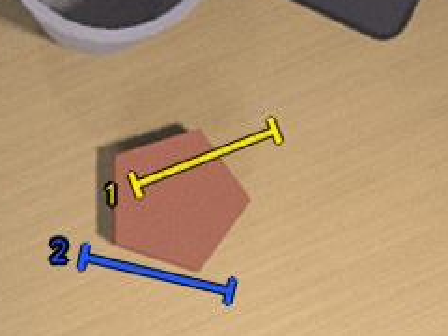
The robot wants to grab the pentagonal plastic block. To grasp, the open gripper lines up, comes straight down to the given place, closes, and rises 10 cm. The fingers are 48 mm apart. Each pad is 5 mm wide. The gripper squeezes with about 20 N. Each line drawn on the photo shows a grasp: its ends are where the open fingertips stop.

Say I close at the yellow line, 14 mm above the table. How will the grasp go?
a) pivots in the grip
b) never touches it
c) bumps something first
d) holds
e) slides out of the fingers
c
